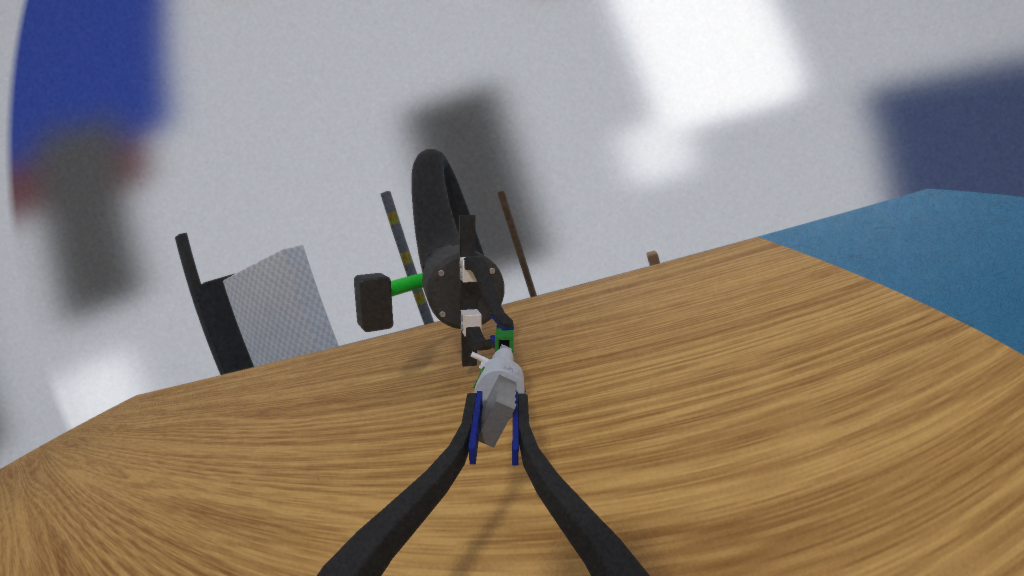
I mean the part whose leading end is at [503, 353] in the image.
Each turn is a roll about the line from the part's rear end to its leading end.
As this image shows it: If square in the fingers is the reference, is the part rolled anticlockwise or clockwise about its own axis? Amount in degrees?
Clockwise, 25.0°
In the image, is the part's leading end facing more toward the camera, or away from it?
Away
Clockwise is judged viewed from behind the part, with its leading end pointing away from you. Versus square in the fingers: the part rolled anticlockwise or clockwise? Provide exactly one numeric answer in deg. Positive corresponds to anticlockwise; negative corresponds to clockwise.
-25.0
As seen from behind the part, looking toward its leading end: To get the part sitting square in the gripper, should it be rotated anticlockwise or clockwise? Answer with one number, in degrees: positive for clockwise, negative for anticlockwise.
-25.0
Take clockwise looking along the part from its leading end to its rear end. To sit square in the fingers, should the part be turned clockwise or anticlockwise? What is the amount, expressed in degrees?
Clockwise, 25.0°
